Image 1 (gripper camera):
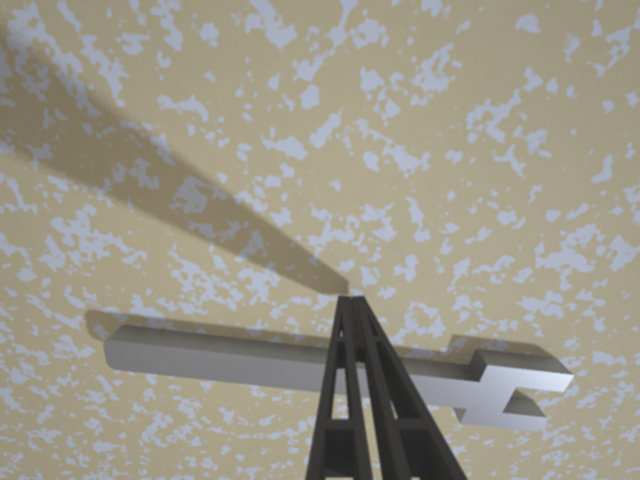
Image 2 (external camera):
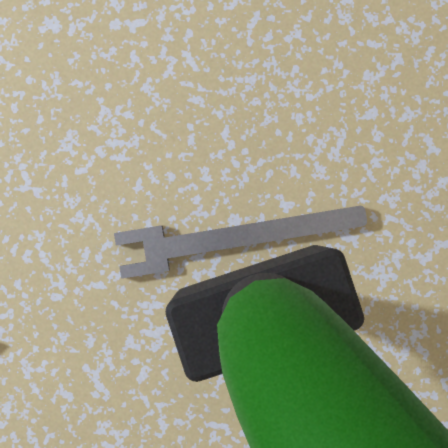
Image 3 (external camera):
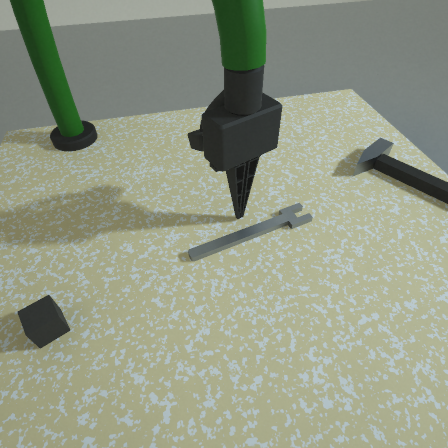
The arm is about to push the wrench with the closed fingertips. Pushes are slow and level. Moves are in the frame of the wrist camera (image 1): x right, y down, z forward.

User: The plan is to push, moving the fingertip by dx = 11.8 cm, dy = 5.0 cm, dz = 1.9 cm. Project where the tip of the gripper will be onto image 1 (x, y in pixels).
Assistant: [596, 400]

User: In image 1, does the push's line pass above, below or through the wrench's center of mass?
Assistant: Above it

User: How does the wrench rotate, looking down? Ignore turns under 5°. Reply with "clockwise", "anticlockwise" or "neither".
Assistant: clockwise
